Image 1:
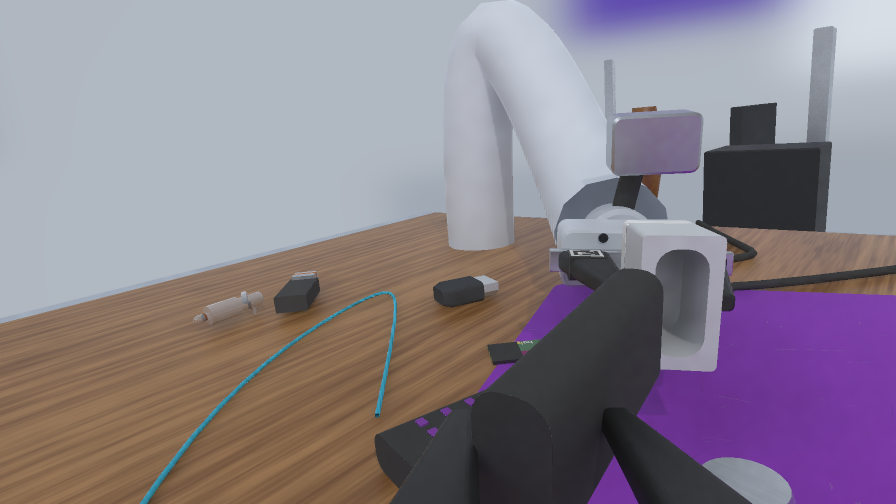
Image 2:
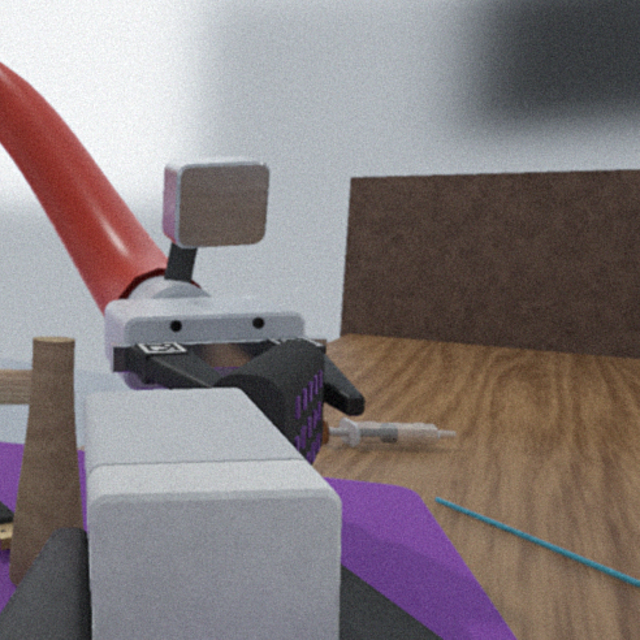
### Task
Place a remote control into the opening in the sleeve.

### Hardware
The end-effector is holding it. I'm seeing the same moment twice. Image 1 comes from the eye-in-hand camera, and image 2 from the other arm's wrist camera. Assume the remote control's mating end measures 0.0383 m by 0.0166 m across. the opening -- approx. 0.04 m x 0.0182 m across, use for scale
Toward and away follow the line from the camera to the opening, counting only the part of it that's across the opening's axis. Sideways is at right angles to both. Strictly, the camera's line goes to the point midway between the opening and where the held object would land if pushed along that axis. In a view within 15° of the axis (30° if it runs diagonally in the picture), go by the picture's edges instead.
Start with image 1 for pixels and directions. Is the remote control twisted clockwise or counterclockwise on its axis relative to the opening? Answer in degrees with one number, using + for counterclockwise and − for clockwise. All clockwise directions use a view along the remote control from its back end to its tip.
1
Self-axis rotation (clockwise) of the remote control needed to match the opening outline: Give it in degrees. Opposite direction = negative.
1
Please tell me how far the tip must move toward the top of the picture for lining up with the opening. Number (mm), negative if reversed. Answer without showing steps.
0.0
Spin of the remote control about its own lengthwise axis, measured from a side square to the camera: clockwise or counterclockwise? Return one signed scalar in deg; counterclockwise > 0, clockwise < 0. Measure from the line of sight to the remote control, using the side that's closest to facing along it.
31
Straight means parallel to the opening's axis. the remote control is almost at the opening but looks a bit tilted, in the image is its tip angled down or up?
its tip is angled up.
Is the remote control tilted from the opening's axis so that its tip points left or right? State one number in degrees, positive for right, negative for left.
25
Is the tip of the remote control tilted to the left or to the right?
The tip is tilted to the right.
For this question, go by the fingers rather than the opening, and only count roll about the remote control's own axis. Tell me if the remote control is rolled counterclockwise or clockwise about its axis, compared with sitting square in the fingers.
Counterclockwise
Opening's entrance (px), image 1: (680, 304)
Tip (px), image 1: (633, 327)
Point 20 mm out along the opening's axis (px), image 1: (696, 321)
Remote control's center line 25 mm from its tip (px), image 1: (608, 361)
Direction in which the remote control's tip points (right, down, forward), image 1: [0.56, -0.25, 0.79]
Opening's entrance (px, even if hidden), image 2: (166, 525)
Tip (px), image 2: (244, 461)
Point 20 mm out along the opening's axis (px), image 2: (153, 482)
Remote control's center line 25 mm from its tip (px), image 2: (265, 436)
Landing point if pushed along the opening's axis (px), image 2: (285, 521)
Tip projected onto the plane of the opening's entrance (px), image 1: (618, 301)
